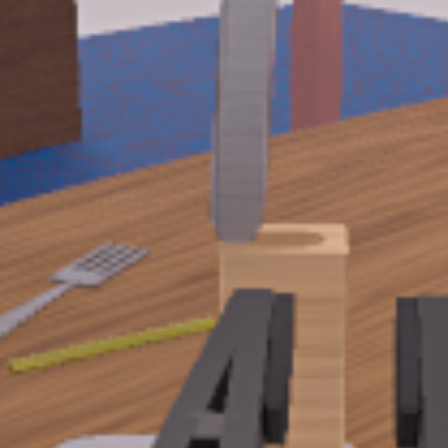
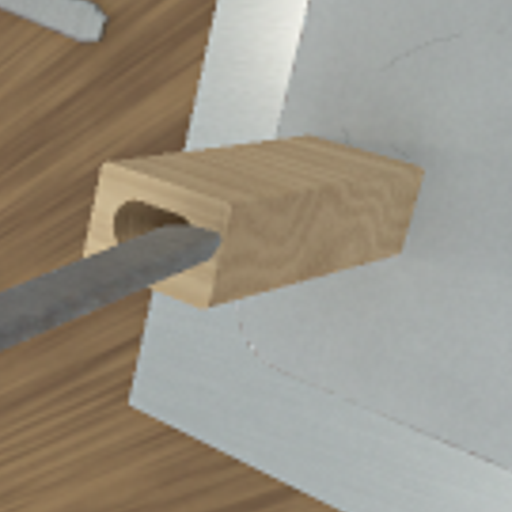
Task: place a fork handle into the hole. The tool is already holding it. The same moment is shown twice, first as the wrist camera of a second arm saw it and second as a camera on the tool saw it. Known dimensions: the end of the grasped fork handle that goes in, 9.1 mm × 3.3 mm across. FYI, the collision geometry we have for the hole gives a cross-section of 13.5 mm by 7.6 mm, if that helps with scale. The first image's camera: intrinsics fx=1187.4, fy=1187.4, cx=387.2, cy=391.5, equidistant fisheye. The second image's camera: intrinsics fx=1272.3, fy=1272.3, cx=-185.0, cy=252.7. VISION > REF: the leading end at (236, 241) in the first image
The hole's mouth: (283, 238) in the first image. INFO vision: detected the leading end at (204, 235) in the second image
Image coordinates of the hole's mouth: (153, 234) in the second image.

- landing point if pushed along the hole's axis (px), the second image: (205, 234)
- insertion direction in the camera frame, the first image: [-0.03, 0.89, 0.46]
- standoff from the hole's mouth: 0.4 mm
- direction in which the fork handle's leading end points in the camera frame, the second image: [0.80, -0.27, 0.54]
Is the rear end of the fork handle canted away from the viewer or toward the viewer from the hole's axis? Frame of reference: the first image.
away
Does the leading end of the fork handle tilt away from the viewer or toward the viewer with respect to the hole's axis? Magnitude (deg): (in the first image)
toward, 10 degrees
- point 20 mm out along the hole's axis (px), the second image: (60, 252)
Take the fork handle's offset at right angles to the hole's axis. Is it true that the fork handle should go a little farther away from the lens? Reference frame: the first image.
Yes
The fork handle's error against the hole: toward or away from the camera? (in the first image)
Toward
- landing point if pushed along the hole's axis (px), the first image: (236, 244)
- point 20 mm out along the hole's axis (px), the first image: (283, 121)
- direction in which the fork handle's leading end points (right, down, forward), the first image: [-0.07, 0.95, 0.29]
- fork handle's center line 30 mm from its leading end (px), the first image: (246, 57)
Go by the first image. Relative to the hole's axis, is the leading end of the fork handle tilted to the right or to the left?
left
